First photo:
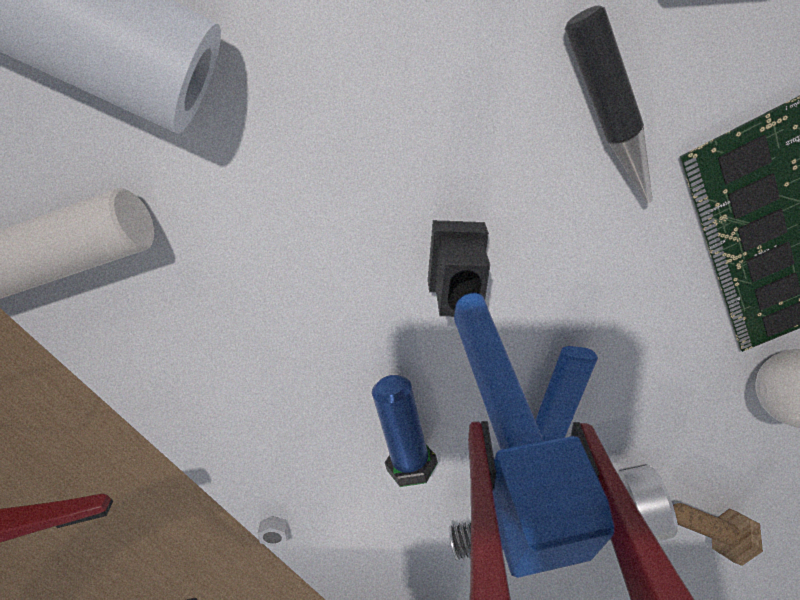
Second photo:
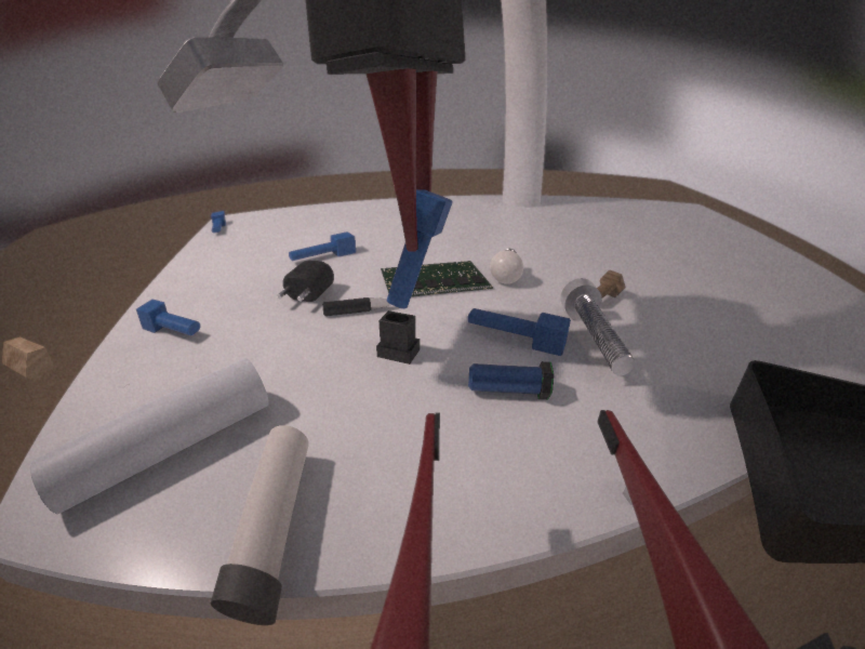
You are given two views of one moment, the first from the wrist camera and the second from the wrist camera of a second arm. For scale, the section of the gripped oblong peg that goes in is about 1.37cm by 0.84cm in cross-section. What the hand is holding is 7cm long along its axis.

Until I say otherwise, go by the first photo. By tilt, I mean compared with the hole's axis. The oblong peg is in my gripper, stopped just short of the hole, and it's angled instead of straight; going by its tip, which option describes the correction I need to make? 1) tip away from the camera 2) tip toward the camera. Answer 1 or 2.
1
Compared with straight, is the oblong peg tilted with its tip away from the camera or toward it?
It's tilted with its tip toward the camera.
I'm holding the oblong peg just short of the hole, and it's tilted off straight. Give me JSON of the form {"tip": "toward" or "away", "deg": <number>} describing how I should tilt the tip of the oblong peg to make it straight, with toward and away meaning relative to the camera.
{"tip": "away", "deg": 18.4}
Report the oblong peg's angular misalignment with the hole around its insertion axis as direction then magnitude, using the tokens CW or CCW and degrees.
CCW 3.0
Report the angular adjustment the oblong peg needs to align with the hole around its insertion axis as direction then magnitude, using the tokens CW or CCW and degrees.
CW 3.0
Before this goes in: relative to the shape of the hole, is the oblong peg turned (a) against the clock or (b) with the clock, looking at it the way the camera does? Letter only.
a
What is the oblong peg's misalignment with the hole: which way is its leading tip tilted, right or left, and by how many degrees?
Left, 6.6 degrees
